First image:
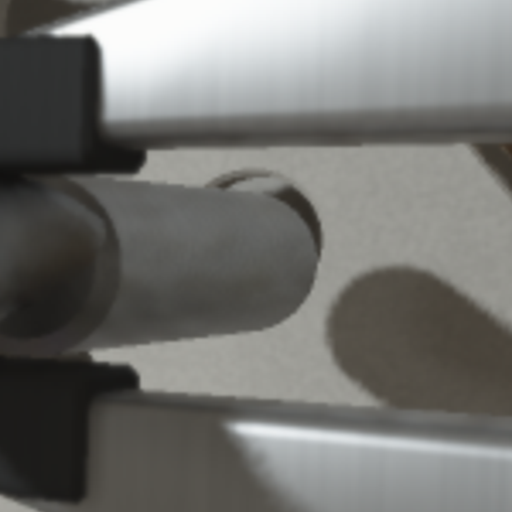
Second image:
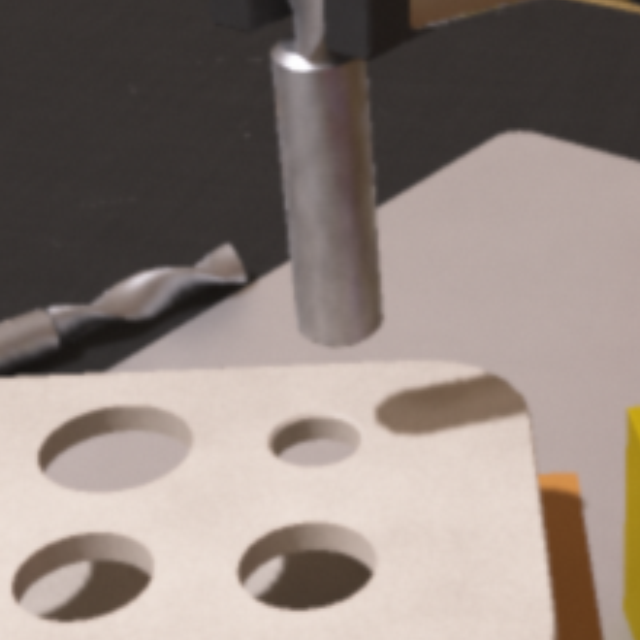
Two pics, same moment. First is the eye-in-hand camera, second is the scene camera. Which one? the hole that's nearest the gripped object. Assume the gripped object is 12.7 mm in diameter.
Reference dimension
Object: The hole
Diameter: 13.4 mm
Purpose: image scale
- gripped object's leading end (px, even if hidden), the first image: (246, 261)
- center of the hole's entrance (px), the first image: (250, 240)
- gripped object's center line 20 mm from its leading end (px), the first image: (165, 262)
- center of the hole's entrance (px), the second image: (316, 438)
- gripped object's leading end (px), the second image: (340, 328)
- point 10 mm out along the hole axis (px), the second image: (312, 381)
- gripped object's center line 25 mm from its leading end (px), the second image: (328, 178)
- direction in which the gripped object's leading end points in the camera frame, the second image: [0.02, 0.89, 0.46]
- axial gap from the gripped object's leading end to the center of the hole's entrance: 18 mm
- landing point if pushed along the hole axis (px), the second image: (346, 428)
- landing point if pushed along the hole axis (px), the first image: (297, 263)
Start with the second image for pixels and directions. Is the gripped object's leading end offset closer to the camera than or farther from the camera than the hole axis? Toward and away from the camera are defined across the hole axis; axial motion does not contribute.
farther
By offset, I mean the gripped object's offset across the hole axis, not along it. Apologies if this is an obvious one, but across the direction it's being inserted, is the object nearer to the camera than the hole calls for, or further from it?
further
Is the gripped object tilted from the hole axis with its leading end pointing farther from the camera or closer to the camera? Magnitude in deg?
2° farther
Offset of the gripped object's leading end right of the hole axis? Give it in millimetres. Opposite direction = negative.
+5
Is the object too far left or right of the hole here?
right
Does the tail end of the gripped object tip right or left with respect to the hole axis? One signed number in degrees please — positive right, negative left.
-1
